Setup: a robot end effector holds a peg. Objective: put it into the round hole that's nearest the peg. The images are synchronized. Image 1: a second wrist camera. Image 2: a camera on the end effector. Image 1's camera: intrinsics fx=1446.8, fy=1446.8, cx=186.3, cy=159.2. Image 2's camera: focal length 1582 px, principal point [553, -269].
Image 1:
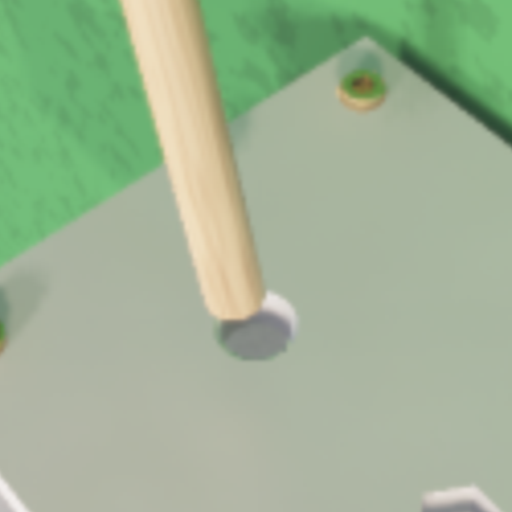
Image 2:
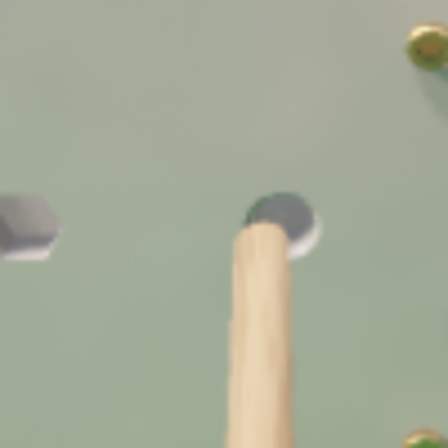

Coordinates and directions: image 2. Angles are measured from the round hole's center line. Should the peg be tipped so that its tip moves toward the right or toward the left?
Its tip should move toward the right.
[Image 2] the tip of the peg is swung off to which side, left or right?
left
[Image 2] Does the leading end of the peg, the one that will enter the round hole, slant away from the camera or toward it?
away
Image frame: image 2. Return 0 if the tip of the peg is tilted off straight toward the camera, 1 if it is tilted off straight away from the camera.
1
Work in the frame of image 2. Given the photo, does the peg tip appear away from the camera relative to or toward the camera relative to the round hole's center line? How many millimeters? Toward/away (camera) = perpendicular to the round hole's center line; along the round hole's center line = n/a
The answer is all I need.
toward, 2.2 mm
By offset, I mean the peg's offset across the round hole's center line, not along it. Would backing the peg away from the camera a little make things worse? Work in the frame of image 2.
No
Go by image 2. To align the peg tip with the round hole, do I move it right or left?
right
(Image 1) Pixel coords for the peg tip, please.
[236, 298]
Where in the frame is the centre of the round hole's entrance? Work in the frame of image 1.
[255, 325]
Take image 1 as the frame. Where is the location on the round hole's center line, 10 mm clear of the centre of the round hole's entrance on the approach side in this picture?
[250, 252]
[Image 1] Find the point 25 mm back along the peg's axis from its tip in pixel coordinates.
[176, 63]
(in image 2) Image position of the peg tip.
[262, 245]
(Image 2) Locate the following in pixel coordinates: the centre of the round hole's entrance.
[282, 226]
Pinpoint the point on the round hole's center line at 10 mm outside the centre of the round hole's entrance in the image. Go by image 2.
[270, 288]
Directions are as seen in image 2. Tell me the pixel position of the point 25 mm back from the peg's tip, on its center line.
[261, 416]
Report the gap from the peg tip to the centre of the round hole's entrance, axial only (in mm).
7.2 mm
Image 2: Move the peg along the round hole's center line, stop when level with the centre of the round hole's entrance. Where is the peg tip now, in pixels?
[271, 202]
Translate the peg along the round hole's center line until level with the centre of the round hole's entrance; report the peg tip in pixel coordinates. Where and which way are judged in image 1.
[240, 349]
